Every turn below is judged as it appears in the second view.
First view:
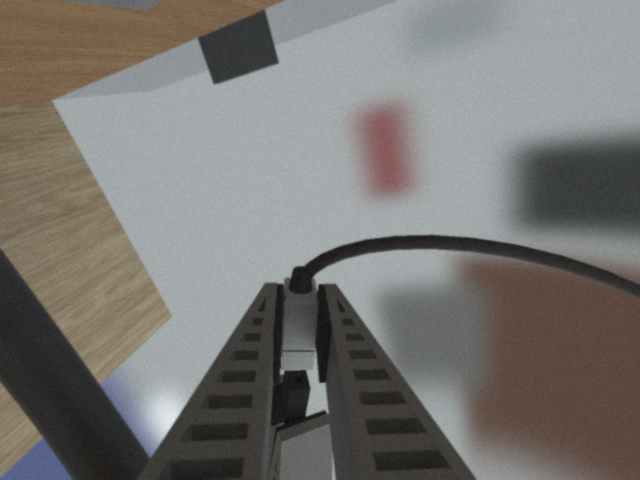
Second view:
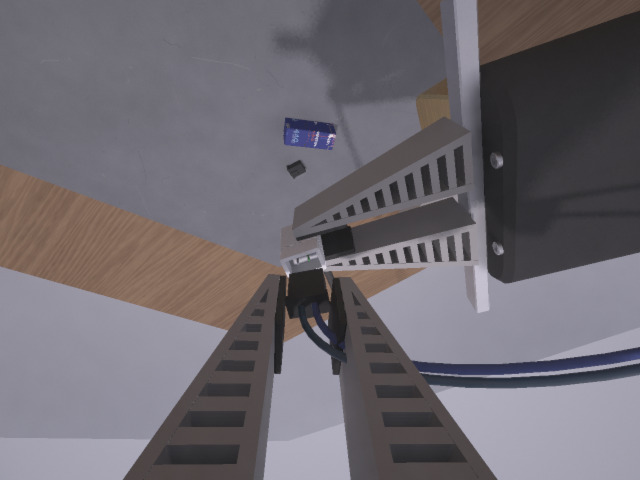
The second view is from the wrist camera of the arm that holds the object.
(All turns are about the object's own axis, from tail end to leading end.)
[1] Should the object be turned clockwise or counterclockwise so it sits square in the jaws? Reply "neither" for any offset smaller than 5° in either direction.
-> clockwise
